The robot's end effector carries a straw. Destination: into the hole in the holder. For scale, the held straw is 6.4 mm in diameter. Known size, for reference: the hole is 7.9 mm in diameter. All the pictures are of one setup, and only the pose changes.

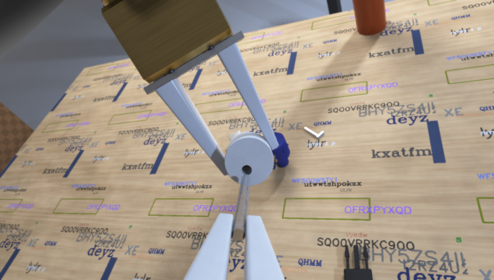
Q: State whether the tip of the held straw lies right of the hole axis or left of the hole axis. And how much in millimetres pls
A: left, 0.3 mm

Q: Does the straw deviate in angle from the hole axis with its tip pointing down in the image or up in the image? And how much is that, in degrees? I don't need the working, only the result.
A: 0 deg

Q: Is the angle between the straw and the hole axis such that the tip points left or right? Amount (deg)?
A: right, 2 deg

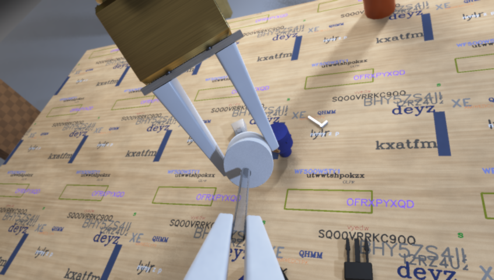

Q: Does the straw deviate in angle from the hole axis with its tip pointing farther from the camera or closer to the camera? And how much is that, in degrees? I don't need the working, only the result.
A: 0 deg

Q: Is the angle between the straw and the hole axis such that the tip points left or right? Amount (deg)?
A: right, 1 deg

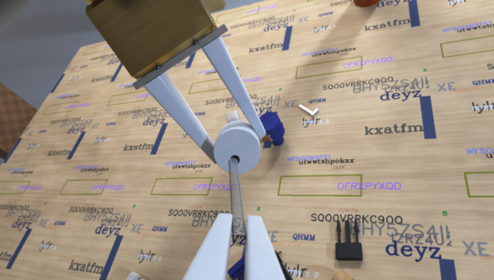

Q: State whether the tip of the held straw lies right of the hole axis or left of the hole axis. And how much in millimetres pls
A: left, 1.4 mm

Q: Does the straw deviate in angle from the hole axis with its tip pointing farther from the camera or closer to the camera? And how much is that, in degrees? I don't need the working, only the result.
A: closer, 3 deg

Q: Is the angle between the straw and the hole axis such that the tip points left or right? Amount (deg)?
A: left, 5 deg

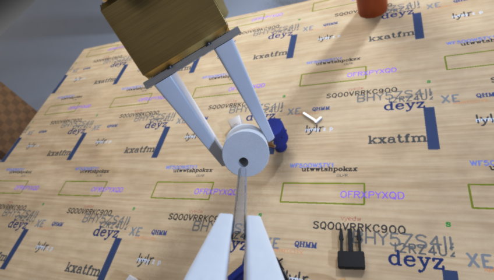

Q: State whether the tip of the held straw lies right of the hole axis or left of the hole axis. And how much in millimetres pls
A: 0.0 mm

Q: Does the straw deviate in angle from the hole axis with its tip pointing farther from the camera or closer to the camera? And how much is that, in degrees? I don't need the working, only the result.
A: 0 deg

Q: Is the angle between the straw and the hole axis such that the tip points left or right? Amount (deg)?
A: 0 deg

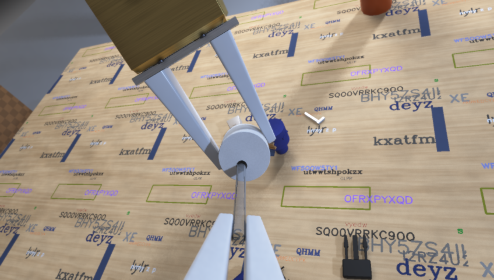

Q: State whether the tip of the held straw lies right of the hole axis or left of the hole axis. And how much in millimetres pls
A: left, 0.2 mm

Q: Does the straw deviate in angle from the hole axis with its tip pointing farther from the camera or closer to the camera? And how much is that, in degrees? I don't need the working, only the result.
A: closer, 2 deg

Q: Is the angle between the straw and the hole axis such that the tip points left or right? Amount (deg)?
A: left, 1 deg

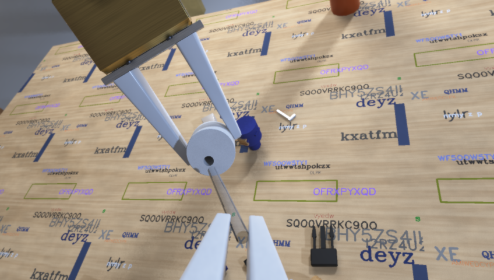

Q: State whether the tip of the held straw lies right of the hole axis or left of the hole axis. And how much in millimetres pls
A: right, 3.8 mm

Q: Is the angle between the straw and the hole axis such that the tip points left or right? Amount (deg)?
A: left, 11 deg

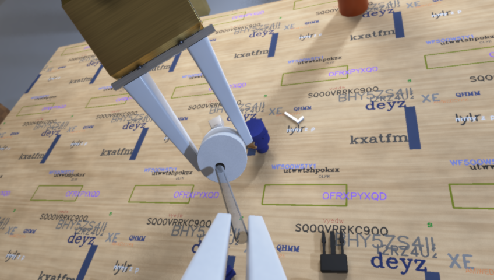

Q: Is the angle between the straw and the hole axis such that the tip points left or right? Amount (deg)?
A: left, 8 deg

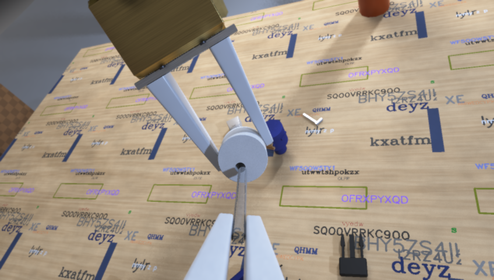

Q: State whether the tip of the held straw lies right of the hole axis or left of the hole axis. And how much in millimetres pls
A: right, 2.0 mm

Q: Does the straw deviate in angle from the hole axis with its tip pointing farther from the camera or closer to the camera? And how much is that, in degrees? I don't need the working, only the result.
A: 0 deg

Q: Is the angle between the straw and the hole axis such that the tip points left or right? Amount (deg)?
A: 0 deg
